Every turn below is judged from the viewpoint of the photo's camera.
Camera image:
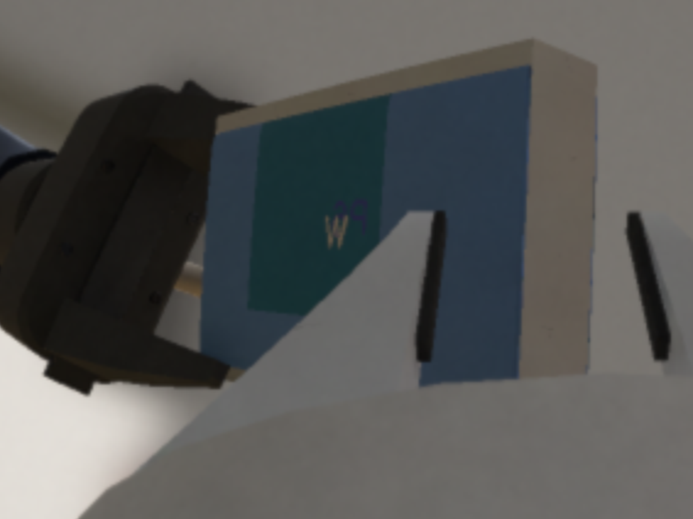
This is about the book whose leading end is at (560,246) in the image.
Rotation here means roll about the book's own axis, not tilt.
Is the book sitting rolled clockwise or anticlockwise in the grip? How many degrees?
22° anticlockwise
